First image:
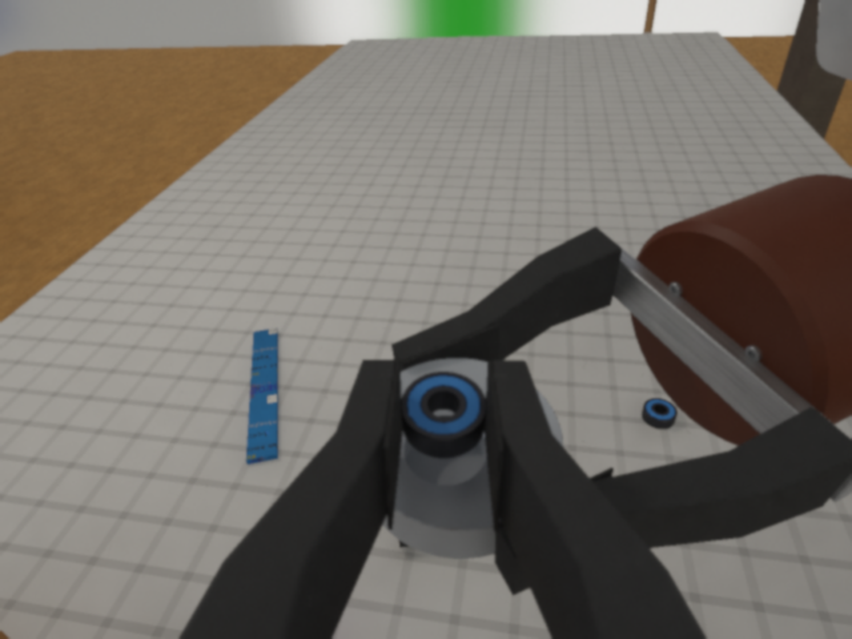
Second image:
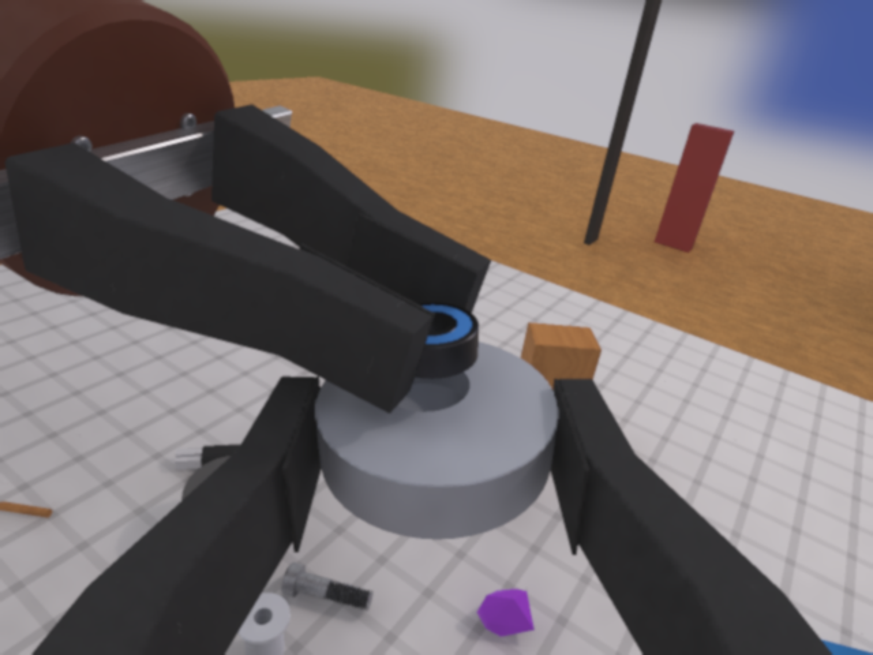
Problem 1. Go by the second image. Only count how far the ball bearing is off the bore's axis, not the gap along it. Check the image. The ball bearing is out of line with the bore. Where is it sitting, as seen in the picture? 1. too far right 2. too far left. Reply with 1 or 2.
1
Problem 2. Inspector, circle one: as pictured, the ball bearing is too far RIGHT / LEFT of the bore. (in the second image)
Right
